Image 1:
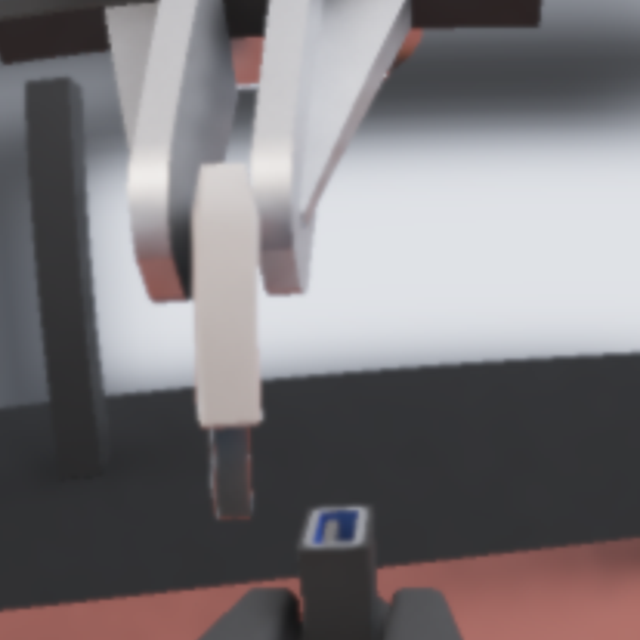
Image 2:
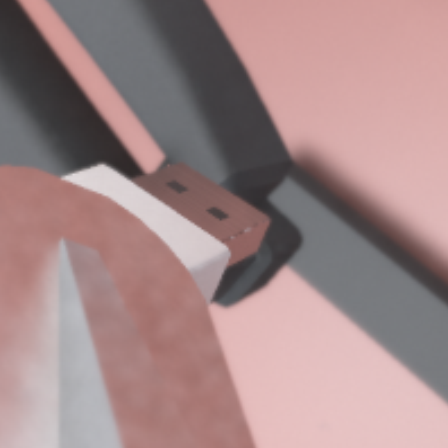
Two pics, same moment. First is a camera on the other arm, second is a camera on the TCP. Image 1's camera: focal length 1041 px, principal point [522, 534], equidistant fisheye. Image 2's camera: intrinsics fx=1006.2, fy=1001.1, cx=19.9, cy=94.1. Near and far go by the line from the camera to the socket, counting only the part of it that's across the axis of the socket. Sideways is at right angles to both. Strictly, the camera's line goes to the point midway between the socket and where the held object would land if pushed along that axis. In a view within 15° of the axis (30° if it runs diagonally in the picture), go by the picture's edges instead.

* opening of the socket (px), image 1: [336, 526]
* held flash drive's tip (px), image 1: [231, 504]
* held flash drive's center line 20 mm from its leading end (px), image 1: [224, 349]
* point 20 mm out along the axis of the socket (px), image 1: [327, 366]
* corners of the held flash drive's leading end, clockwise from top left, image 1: [211, 492], [244, 489], [252, 517], [216, 520]
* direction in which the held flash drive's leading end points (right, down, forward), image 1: [-0.04, 0.94, 0.34]
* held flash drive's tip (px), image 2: [218, 205]
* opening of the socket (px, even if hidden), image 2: [137, 257]
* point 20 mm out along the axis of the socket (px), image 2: [30, 303]
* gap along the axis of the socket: 2 mm
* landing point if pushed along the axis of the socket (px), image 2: [228, 201]
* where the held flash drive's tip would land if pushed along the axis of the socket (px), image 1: [232, 520]
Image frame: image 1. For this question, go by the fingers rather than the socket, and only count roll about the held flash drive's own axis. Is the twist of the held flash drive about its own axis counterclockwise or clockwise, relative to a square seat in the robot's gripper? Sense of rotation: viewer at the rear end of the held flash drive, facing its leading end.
counterclockwise
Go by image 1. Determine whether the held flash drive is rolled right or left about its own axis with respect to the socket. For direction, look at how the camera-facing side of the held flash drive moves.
right
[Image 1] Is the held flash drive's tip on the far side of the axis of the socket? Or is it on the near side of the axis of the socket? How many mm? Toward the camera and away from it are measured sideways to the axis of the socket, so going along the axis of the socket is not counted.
far side, 6 mm
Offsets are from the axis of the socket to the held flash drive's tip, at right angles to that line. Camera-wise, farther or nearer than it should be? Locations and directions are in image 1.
Farther
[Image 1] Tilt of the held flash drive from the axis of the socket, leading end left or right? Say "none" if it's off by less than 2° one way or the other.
left
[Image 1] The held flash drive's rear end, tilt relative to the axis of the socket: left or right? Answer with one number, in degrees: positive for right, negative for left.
2
